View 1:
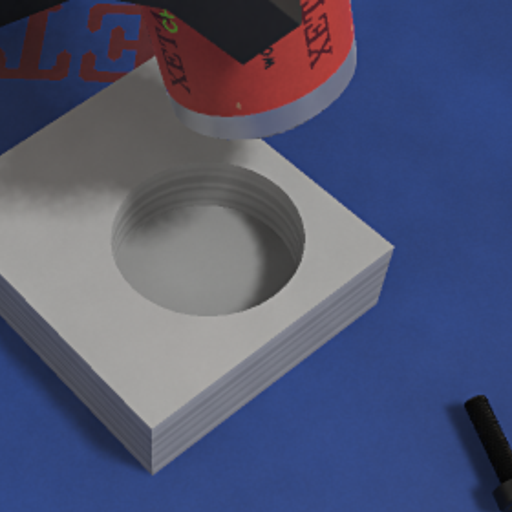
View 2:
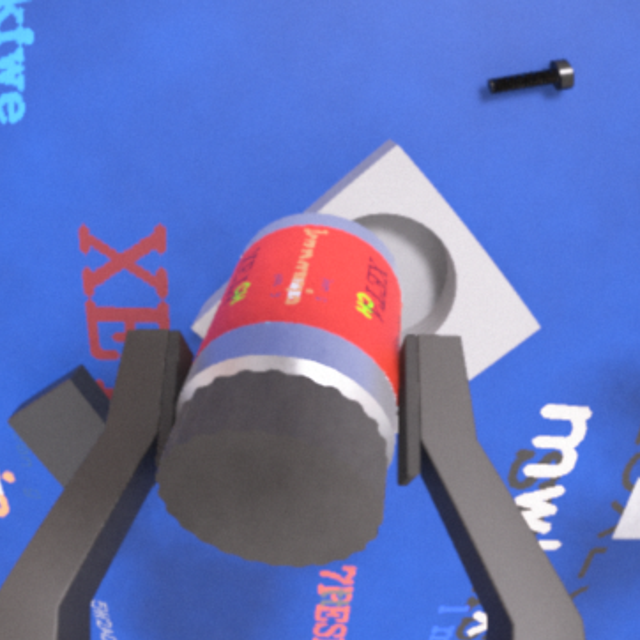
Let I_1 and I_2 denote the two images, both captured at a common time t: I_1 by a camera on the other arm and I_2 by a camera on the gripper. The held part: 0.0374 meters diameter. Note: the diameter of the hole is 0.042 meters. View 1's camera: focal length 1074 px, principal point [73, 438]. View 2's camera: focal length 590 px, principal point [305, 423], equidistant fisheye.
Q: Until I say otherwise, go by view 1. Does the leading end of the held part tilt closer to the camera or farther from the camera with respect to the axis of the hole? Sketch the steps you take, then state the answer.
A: Leading end at [262, 82]
10 mm back along its center line: [253, 40]
If it were straight, that would be at [267, 43]
The difference has a component of 3.6 px farther from the camera
At about 3.7 px/mm, that's 3.6 / 3.7 = 1.0 mm
Its back end leans asin(1.0 / 10) = 6° that way, so its leading end points closer to the camera
=> closer

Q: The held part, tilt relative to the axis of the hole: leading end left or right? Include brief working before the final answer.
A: Leading end at [262, 82]
10 mm back along its center line: [253, 40]
If it were straight, that would be at [267, 43]
The difference has a component of 13.8 px left
At about 5.22 px/mm, that's 13.8 / 5.22 = 2.6 mm
Its back end leans asin(2.6 / 10) = 15° that way, so its leading end points right
=> right

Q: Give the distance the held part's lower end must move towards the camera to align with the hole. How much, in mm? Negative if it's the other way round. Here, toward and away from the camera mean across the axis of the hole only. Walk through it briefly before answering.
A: View 1: leading end at [262, 82], hole at [207, 236]
View 2: leading end at [319, 282], hole at [383, 286]
Let g be the gap along the axis, d the offset away from view 1's camera, and s the offset to the right in view 1
s ≈ 8.8 mm
In view 1 it looks 30.7 mm out along the axis: 0.62 g + 0.78 d - 0.02 s = 30.7
In view 2 it looks -13.5 mm across the axis (right is positive): -0.93 d + 0.36 s = -13.5
Solving: g = 27.3 mm, d = 17.9 mm
=> +17.9

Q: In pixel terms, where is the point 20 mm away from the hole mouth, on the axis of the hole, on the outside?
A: [210, 173]

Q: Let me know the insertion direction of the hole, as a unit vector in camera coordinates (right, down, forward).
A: [0.07, 0.46, 0.88]

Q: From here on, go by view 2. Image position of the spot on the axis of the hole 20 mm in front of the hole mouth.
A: [389, 312]

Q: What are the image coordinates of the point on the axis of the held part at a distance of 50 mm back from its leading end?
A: [281, 447]

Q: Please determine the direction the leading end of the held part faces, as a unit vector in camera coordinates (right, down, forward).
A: [0.15, -0.72, 0.68]

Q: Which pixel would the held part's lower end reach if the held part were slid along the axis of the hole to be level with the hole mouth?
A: [321, 251]

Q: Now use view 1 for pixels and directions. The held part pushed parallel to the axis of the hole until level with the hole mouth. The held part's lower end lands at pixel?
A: [252, 175]

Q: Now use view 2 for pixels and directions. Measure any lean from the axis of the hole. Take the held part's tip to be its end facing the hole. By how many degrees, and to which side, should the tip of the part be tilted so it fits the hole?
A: 9° to the left

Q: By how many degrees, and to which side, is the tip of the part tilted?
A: 9° to the right

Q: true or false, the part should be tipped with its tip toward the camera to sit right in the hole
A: false

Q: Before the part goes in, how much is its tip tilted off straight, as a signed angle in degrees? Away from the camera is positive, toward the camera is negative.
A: -14°
